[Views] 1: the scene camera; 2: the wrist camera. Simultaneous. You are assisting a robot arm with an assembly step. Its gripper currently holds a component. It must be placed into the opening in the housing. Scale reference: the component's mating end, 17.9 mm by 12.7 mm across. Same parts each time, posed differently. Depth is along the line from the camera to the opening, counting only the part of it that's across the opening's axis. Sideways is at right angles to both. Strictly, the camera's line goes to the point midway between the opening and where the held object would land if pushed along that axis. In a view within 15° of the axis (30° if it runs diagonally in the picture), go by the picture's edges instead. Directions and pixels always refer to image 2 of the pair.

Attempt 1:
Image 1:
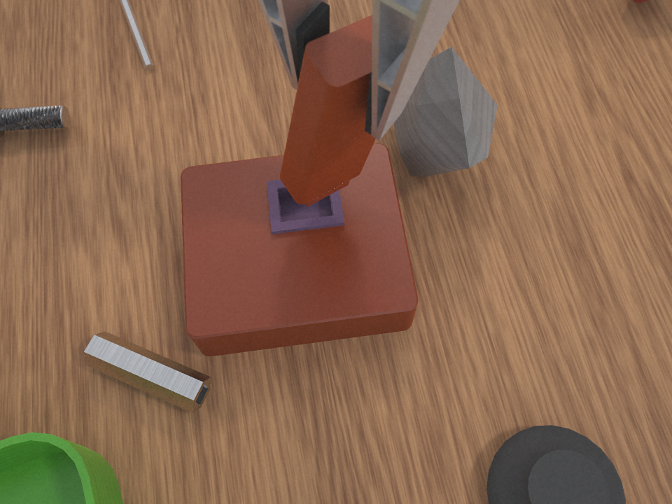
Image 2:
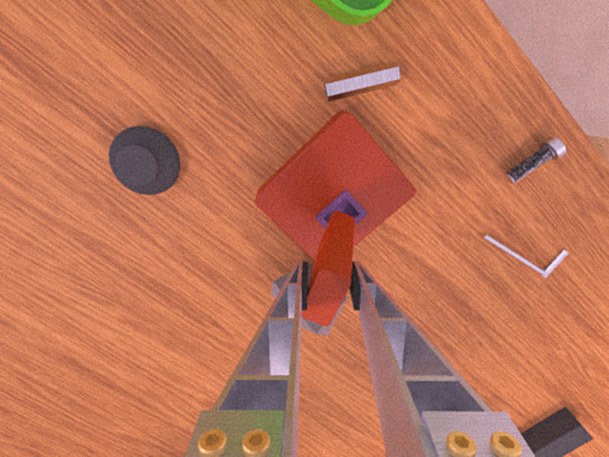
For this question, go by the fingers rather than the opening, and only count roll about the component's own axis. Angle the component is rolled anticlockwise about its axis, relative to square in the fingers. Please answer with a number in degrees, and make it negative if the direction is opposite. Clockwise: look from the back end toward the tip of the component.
-20.1
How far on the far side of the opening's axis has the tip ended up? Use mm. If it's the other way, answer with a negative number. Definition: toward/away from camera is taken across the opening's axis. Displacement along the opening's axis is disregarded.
+1.7
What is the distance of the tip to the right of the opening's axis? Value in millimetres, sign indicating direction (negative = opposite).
-5.3
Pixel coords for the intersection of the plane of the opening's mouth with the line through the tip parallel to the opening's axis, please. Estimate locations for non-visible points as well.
(335, 221)
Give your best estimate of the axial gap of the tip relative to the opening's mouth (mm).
12.7

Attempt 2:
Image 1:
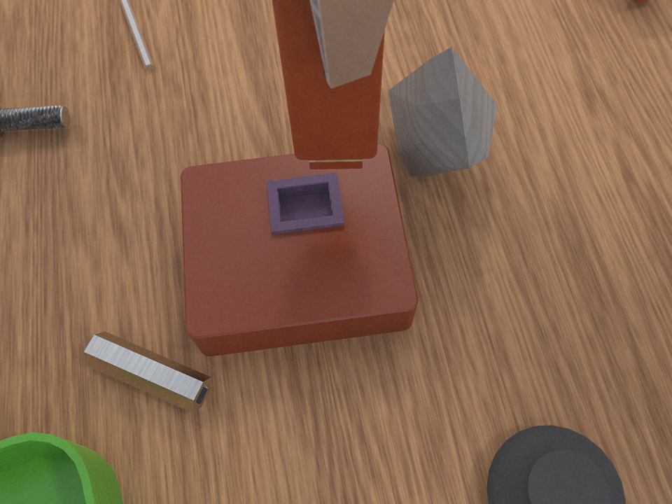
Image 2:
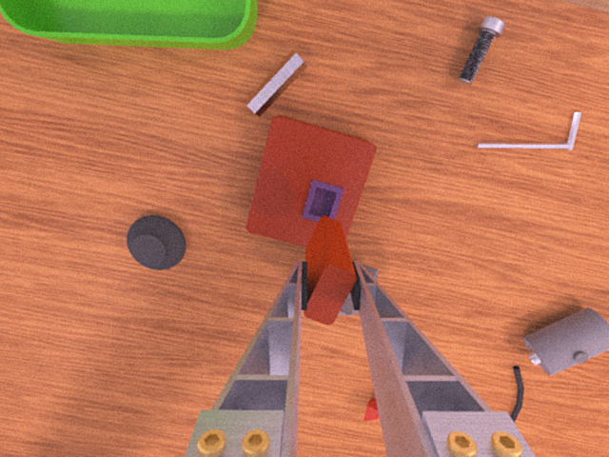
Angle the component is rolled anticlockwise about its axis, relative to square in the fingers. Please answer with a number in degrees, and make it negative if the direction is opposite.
-23.1
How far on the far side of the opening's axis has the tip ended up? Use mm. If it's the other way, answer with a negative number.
+13.2
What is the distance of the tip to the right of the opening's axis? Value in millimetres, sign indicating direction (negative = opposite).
-2.0
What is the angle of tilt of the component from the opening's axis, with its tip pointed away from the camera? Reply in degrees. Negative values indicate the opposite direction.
0.0
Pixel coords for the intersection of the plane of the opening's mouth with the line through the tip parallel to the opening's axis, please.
(321, 221)
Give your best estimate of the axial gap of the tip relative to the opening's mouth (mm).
24.4

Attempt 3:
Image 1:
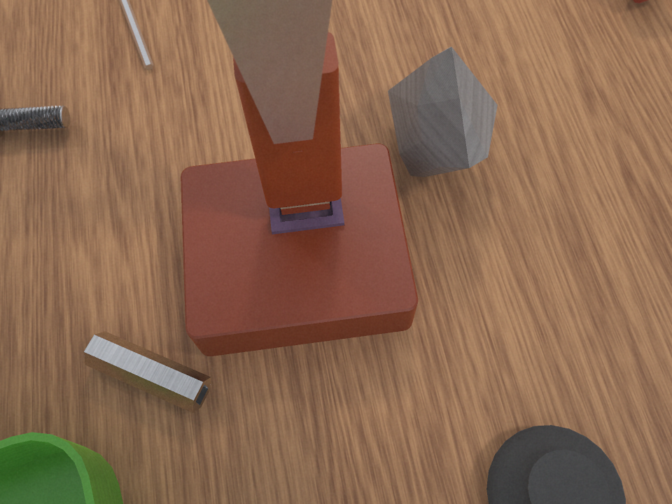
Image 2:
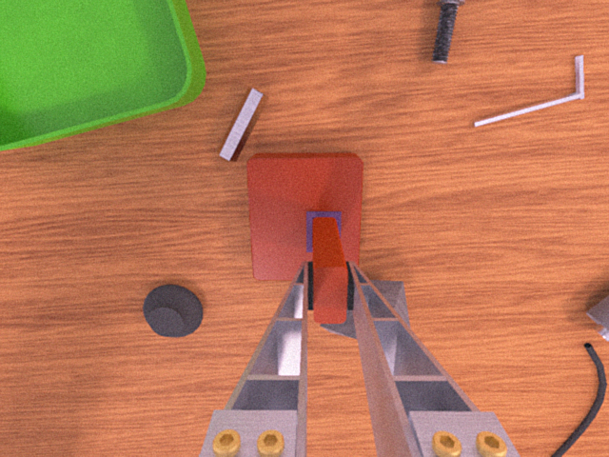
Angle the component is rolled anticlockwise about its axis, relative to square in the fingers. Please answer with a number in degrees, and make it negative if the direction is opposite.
0.0
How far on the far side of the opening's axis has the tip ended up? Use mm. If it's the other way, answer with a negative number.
0.0
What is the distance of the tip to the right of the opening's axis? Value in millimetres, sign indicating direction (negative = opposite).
0.0
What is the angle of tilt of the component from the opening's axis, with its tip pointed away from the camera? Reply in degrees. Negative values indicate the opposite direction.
0.0
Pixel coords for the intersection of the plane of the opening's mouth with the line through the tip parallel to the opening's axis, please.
(323, 232)
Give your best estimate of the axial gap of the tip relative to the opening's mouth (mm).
2.7
